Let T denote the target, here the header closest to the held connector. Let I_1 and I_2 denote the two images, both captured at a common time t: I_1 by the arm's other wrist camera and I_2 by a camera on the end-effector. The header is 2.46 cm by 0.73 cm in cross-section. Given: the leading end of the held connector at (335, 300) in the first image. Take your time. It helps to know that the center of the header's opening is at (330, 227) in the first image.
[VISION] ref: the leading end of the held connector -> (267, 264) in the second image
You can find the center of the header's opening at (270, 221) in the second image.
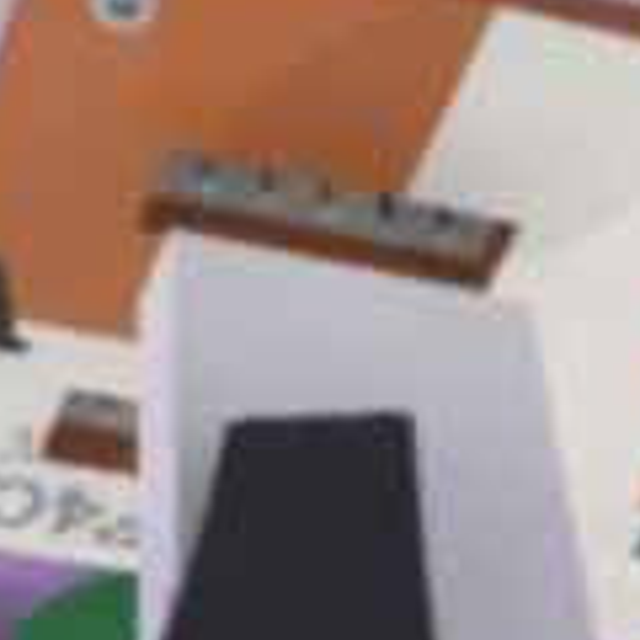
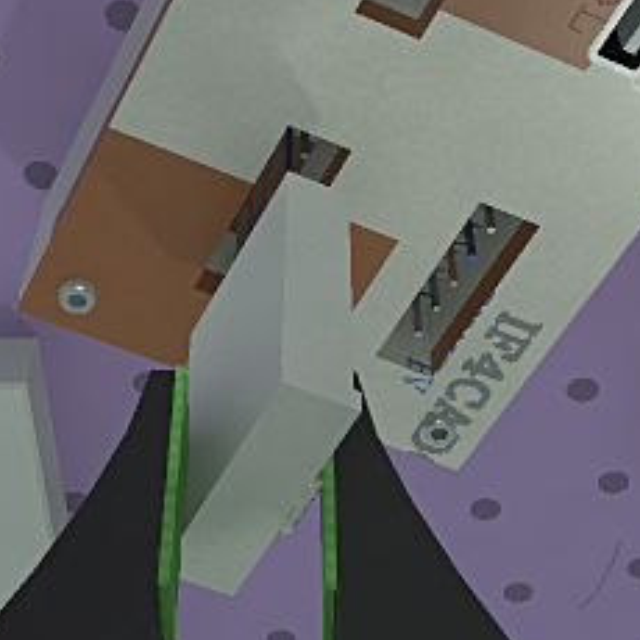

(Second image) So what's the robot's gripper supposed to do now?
It's lined up and straight, so push it straight in.

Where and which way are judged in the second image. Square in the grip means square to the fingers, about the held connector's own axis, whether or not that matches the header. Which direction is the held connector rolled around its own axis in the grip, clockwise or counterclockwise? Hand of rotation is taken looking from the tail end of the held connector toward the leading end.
Clockwise
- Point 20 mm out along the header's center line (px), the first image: (355, 473)
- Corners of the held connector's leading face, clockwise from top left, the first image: (170, 225), (529, 299), (490, 371), (137, 301)
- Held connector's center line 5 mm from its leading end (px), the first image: (341, 361)
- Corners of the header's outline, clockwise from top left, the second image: (288, 124), (352, 150), (253, 310), (193, 288)
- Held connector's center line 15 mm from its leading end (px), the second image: (262, 374)
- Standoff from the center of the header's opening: 6.5 mm
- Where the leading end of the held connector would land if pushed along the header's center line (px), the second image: (269, 222)
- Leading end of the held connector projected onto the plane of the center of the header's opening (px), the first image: (328, 226)

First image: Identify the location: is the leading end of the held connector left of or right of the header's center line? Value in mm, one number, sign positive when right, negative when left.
-0.1
